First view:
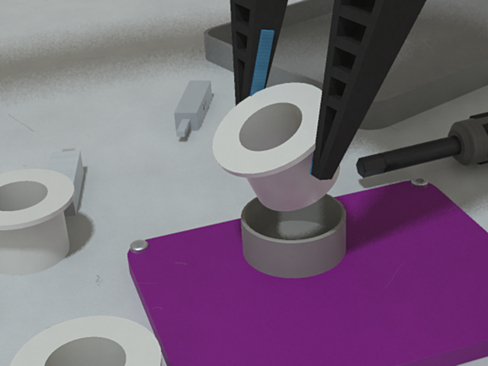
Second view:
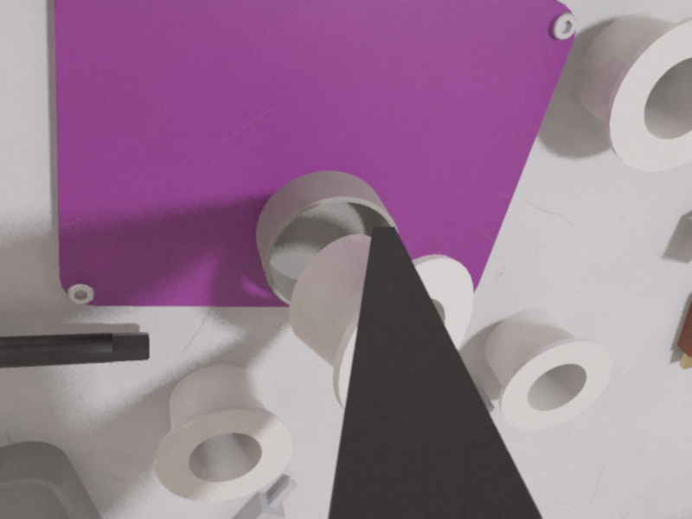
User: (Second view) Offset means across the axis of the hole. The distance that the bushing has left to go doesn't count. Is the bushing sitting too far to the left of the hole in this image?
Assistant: Yes

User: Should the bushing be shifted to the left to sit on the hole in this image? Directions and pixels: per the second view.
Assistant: No

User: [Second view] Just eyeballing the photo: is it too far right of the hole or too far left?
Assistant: It's too far left.

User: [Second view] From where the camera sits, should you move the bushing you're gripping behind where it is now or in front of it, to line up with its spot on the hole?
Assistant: Behind

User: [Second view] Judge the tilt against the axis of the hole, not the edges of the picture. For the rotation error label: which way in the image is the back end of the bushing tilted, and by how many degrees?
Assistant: Right, 24°

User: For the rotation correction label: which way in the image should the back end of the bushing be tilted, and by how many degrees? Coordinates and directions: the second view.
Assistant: Left, 24°

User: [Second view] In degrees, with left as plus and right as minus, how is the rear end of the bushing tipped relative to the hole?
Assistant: -24°
